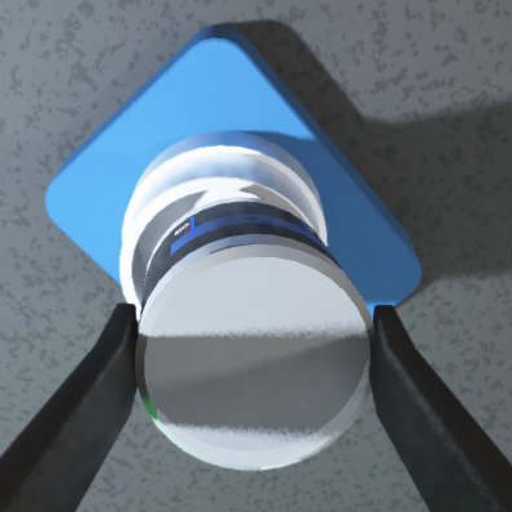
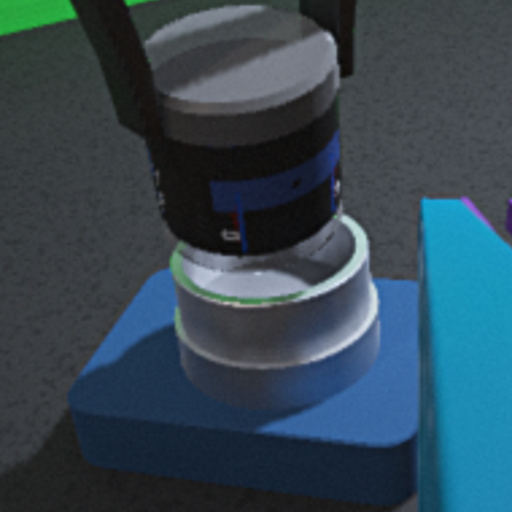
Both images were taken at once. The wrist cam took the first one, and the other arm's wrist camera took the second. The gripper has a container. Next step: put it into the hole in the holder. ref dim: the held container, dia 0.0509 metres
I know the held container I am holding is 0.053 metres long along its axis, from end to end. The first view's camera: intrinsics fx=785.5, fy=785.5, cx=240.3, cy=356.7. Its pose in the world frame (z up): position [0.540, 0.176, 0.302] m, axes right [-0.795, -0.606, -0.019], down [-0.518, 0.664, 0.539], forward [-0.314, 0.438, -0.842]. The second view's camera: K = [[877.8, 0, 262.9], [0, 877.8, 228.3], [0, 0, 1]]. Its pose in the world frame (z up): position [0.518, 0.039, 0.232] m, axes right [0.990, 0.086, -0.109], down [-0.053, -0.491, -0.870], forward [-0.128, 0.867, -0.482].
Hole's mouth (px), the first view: (222, 276)
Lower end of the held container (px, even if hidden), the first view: (239, 290)
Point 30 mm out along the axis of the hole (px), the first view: (217, 329)
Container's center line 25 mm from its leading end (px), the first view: (247, 321)
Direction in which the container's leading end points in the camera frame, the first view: [-0.07, -0.38, 0.92]
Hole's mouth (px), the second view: (268, 248)
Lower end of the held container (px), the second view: (253, 216)
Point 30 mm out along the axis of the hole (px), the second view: (257, 157)
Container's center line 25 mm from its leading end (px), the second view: (244, 144)
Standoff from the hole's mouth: 14 mm
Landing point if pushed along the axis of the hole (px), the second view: (258, 259)
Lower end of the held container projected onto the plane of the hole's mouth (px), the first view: (240, 267)
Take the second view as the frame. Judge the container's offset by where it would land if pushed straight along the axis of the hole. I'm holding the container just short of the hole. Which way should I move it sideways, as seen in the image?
Right.
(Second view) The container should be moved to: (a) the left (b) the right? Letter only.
b
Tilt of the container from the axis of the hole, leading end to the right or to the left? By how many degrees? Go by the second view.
0°
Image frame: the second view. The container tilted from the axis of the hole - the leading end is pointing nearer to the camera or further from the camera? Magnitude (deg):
12° further
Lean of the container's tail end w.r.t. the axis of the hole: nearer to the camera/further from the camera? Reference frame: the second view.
Nearer
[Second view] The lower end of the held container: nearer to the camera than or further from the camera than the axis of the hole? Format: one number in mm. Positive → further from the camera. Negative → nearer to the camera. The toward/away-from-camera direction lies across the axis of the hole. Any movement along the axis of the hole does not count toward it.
-5
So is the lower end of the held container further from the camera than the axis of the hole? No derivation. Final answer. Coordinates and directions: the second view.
No
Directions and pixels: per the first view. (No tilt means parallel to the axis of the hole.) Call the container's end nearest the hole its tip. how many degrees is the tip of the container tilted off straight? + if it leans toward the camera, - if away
-11°
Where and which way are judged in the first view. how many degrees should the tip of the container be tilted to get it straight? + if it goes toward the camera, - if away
+11°
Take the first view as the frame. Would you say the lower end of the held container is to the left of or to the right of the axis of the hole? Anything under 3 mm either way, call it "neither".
Right
